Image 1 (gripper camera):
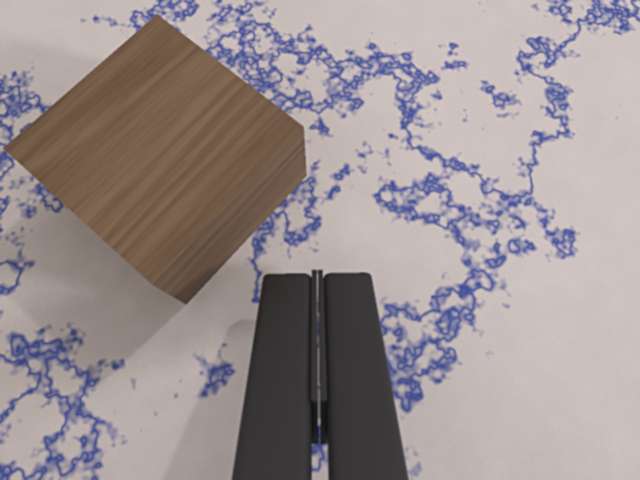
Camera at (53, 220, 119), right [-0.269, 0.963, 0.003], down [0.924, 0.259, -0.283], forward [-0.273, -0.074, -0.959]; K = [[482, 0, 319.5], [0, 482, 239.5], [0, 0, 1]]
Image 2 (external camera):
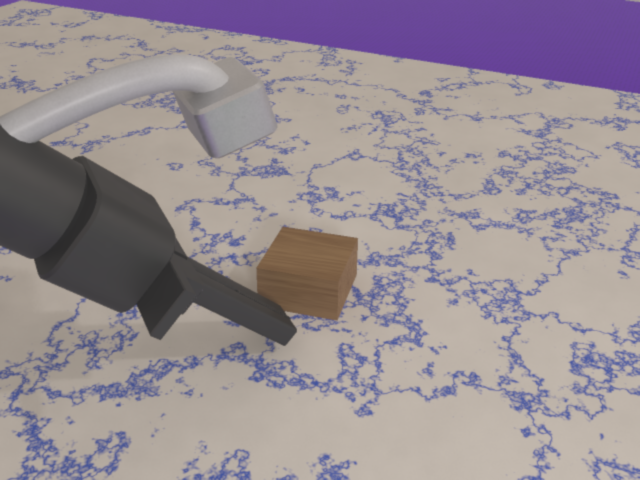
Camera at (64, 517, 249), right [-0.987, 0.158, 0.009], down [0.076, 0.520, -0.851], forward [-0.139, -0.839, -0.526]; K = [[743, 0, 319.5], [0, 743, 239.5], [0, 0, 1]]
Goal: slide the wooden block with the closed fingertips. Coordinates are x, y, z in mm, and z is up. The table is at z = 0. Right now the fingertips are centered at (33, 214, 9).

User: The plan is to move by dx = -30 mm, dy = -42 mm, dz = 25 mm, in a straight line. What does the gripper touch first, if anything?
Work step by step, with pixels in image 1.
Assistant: Path of the gripper's tip: (317, 289) to (160, 73)
Height above the table: 9 mm to 34 mm
After 15 mm, a finger hits the wooden block at (224, 223).
Answer: The wooden block

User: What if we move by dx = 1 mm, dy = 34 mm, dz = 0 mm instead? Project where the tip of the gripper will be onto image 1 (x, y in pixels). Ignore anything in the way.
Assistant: (459, 333)
